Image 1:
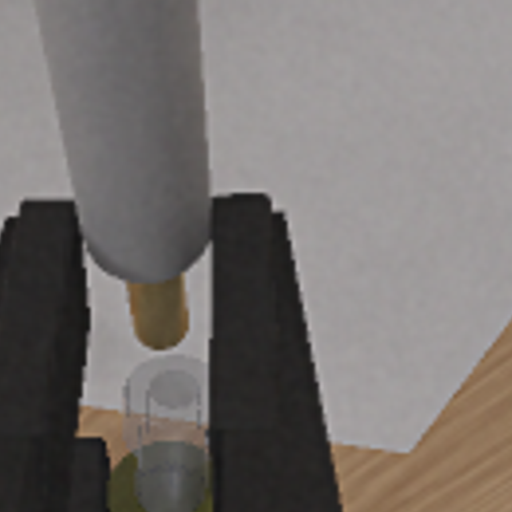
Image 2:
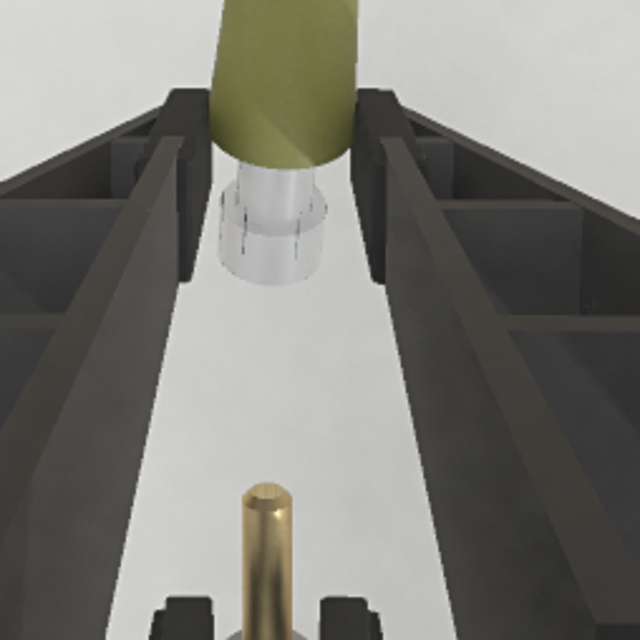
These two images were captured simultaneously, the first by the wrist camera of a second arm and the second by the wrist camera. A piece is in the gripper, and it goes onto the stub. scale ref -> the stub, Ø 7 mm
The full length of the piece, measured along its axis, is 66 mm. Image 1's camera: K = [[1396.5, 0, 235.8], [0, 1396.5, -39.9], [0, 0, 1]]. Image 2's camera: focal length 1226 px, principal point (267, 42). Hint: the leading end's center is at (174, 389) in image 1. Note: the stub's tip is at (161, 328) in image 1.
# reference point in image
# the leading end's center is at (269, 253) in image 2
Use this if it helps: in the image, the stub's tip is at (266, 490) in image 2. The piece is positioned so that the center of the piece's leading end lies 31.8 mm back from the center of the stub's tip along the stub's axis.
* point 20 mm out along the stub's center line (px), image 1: (171, 396)
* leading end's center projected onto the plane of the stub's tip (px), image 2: (269, 468)
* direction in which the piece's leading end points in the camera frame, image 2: [-0.07, 0.87, 0.49]
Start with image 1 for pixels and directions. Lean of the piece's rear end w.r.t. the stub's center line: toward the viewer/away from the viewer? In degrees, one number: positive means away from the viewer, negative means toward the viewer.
-19.8
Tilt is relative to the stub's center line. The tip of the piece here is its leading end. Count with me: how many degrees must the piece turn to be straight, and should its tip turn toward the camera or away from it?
19.8 degrees, toward the camera.
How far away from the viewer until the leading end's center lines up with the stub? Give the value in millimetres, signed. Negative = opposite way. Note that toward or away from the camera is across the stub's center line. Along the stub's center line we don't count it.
-6.2
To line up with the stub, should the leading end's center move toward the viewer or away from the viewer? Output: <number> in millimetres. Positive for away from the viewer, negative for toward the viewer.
-6.2
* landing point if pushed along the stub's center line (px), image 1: (160, 283)
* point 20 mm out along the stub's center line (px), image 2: (266, 352)
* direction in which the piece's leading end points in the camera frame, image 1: [0.05, -0.88, -0.48]
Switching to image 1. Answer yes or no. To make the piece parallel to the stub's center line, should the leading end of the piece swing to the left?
yes
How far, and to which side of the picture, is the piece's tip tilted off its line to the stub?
7.0° to the right
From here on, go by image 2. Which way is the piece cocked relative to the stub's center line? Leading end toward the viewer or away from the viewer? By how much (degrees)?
20.6° away
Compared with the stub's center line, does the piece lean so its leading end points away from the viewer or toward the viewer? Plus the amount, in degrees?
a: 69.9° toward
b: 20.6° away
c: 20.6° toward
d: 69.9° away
b
